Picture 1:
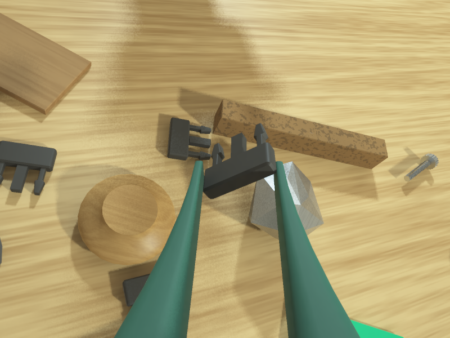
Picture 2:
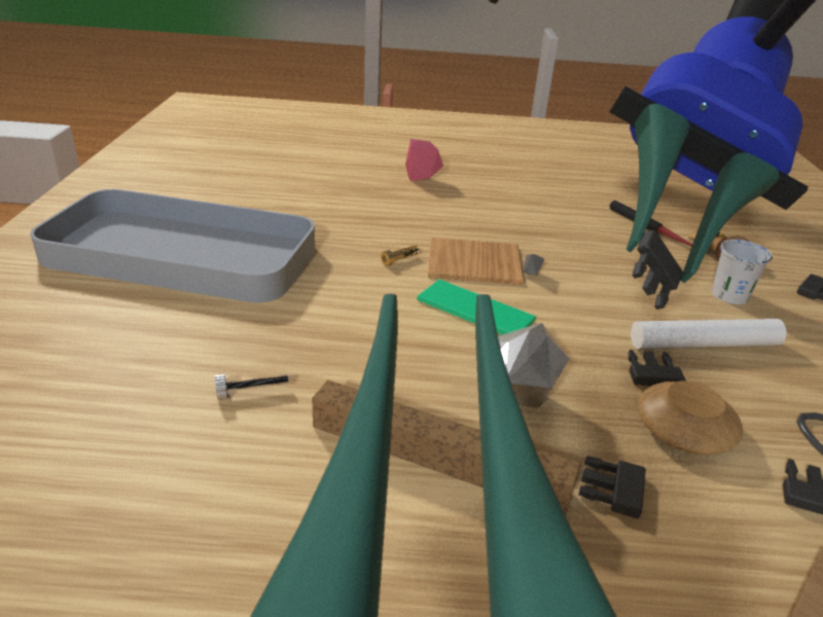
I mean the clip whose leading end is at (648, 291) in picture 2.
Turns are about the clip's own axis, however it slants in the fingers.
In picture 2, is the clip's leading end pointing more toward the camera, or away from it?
toward

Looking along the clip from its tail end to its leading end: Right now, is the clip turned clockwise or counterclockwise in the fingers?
counterclockwise
